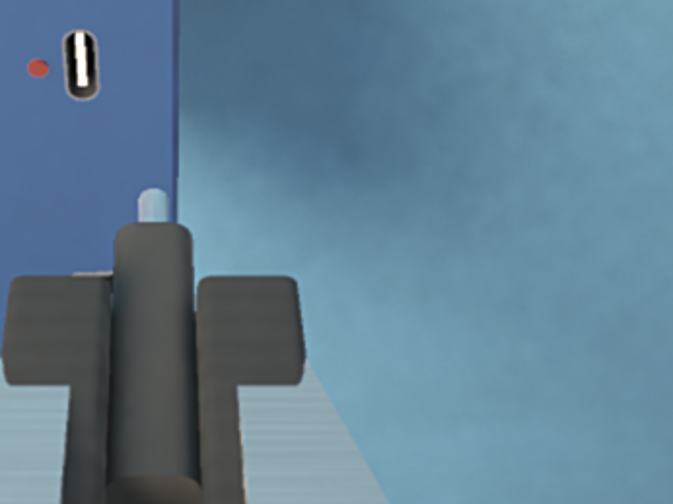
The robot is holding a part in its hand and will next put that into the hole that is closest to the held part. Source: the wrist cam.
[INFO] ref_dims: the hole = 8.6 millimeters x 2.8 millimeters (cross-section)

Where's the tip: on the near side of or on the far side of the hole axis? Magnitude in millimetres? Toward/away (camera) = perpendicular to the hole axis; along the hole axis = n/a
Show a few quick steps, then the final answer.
Tip at (153, 222), hole at (81, 65)
Gap along the axis ≈ 19.3 mm
Pushed straight in, it lands at (147, 79)
Its miss has a component of 14.5 px to the far side
Scale that way ≈ 7.6 px/mm
Offset = 14.5 / 7.6 = 1.9 mm
So: 1.9 mm to the far side
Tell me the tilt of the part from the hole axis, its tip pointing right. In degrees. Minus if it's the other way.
2
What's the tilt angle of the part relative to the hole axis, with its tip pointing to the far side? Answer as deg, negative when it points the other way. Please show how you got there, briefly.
If it were straight, the part would be seen about 48° from end-on
It's seen about 41° from end-on
Its back end leans 48 - 41 = 7° to the near side, so its tip points to the far side
So: 7
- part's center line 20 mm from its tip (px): (153, 393)
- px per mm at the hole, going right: 10.1
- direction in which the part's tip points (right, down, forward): [0.00, -0.64, 0.77]
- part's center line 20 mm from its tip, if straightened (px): (162, 412)
